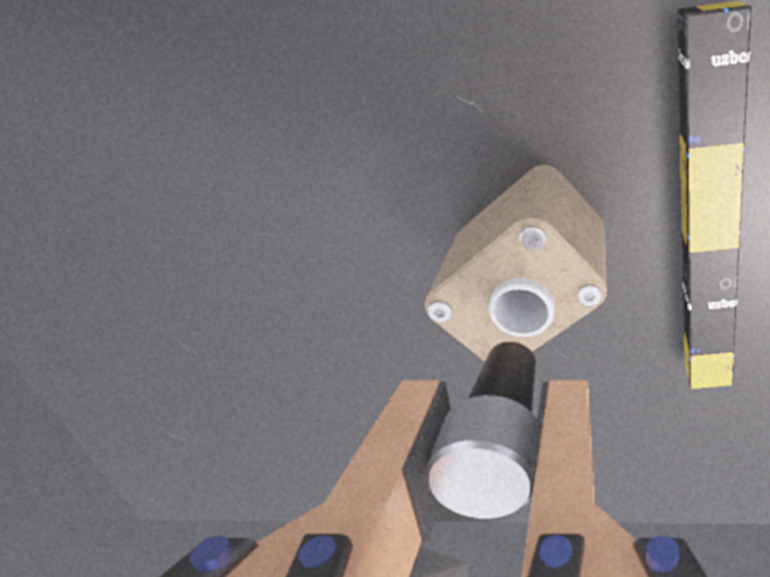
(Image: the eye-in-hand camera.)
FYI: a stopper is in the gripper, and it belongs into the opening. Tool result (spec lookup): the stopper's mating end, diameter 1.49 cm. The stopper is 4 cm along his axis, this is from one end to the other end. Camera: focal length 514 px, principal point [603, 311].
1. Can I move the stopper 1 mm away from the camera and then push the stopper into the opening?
Not yet. That move goes the wrong way. Swing the stopper's rear end 4 degrees away from the camera, pivoting on its tip. Shift the stopper 1 mm toward the camera. Then guide it straight in.

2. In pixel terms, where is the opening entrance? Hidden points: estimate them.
[521, 312]

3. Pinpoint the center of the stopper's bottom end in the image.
[511, 361]

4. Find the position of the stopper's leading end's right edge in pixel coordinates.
[535, 365]

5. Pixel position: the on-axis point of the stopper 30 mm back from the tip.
[489, 447]

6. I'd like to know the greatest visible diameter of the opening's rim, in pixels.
56 px

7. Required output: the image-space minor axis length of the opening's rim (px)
45 px

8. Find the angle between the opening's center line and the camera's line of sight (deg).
36 degrees

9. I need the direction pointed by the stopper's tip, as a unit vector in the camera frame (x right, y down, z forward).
[0.00, -0.51, 0.86]

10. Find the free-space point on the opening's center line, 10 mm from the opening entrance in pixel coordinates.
[517, 333]

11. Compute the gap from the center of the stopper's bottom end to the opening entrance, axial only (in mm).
20 mm

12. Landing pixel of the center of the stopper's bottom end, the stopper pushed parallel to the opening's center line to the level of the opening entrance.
[521, 315]

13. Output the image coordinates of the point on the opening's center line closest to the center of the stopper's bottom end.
[512, 357]

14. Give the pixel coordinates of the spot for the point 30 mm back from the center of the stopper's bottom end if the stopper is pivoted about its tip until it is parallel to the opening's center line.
[493, 455]

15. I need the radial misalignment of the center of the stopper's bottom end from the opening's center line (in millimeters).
1 mm
